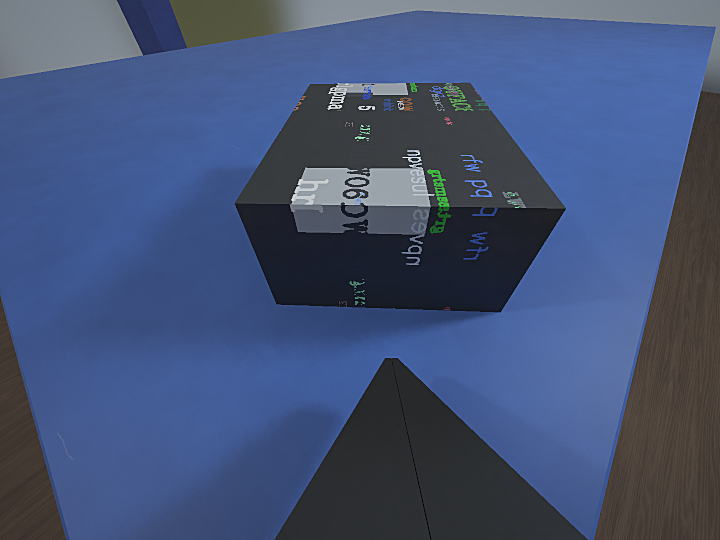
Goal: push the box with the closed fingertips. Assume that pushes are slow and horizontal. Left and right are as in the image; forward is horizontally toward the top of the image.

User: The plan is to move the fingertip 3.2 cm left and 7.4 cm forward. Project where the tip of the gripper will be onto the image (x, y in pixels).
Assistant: [328, 248]

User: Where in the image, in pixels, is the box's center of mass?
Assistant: [387, 177]

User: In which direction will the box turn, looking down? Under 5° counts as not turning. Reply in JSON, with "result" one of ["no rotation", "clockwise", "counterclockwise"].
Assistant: {"result": "clockwise"}
